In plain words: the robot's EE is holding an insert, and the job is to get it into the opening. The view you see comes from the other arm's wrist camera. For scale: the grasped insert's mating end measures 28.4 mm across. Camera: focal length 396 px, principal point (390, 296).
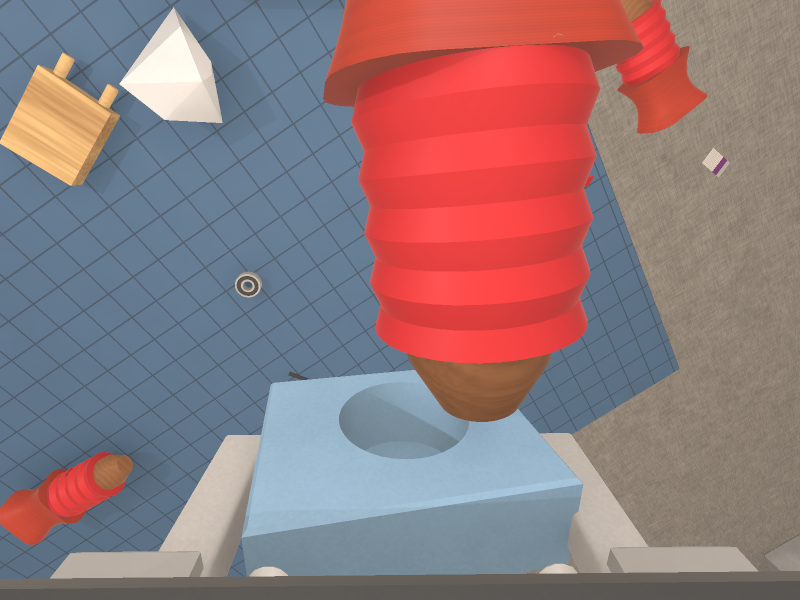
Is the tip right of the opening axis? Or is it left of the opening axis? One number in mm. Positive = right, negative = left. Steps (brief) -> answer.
Tip at (478, 398), opening at (403, 414)
Gap along the axis ≈ 7.5 mm
Pushed straight in, it lands at (476, 428)
Its miss has a component of 73.1 px right
Scale that way ≈ 4.48 px/mm
Offset = 73.1 / 4.48 = 16.3 mm
Answer: 16.3
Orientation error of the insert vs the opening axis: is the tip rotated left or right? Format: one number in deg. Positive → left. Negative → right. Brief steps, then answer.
Tip at (478, 398)
50 mm back along its center line: (469, 149)
If it were straight, that would be at (497, 148)
The difference has a component of 28.4 px left
At about 5.82 px/mm, that's 28.4 / 5.82 = 4.9 mm
Its rear end leans asin(4.9 / 50) = 6° that way, so its tip points right
Answer: -6
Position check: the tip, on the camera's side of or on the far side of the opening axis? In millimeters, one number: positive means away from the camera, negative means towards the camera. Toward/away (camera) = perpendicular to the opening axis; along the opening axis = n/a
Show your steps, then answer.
Tip at (478, 398), opening at (403, 414)
Gap along the axis ≈ 7.5 mm
Pushed straight in, it lands at (476, 428)
Its miss has a component of 7.3 px towards the camera
Scale that way ≈ 2.64 px/mm
Offset = 7.3 / 2.64 = 2.8 mm
Answer: -2.8
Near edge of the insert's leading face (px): (481, 421)
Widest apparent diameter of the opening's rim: 130 px
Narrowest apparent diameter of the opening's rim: 76 px
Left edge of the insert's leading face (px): (438, 398)
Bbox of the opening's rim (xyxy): [339, 382, 469, 459]
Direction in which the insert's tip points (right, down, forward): [0.10, 0.95, 0.30]
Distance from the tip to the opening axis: 16.5 mm
